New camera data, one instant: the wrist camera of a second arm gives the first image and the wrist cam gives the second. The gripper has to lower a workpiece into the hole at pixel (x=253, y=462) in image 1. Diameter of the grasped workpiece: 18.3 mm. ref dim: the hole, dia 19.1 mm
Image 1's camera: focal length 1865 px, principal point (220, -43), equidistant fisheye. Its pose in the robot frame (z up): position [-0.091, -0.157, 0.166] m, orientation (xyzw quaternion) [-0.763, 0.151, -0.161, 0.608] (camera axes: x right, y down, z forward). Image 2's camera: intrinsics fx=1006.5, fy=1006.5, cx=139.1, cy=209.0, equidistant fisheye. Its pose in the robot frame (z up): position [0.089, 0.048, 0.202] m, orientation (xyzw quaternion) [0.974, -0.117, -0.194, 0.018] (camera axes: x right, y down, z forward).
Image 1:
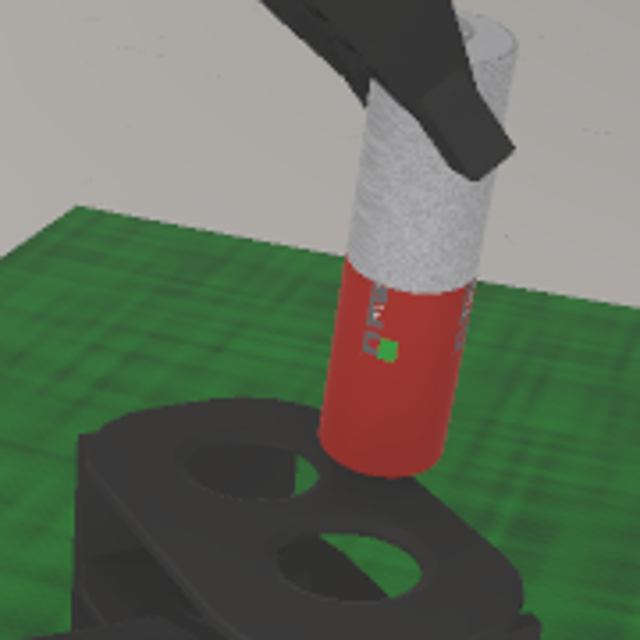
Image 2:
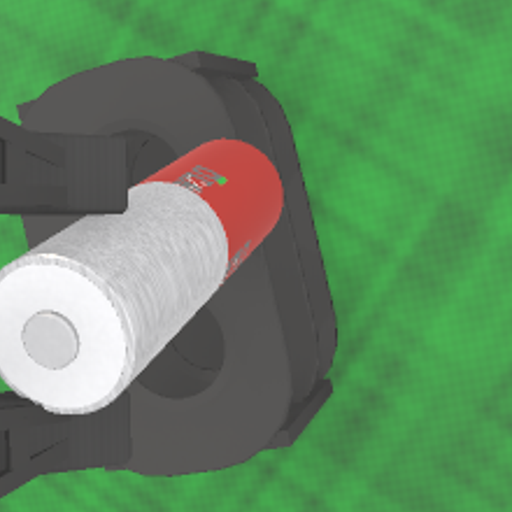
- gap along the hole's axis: 3.1 mm
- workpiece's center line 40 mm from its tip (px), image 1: (421, 202)

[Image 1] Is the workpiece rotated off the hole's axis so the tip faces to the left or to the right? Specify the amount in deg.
left, 2.8°

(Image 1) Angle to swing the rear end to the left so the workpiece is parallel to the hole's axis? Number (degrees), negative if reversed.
2.8
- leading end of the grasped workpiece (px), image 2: (229, 193)
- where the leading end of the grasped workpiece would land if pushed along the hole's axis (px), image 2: (234, 192)
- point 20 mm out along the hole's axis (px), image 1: (263, 336)
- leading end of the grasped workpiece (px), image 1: (380, 441)
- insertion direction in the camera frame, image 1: [-0.06, 0.98, 0.21]
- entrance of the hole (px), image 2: (131, 184)

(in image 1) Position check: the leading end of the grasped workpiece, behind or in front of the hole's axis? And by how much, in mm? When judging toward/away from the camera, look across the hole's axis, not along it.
behind, 4.2 mm

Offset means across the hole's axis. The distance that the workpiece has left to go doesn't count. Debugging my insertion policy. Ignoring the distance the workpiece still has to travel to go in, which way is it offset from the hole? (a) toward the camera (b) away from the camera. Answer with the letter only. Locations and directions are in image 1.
b

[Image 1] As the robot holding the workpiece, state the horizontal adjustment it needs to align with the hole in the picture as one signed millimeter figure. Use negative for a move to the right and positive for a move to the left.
+18.0 mm

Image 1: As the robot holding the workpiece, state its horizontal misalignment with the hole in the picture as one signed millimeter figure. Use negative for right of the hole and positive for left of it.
-18.0 mm

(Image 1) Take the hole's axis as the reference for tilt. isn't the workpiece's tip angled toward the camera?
no
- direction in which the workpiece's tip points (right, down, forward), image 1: [-0.10, 0.92, 0.37]
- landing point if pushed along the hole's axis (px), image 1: (378, 459)
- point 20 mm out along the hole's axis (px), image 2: (82, 192)
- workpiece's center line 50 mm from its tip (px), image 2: (109, 292)

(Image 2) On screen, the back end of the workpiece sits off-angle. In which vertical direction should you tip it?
Up

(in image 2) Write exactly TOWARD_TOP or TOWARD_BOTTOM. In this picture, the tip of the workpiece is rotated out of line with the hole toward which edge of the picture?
TOWARD_TOP

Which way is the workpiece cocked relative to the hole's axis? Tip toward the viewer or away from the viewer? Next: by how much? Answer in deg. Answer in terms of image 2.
toward, 1.7°
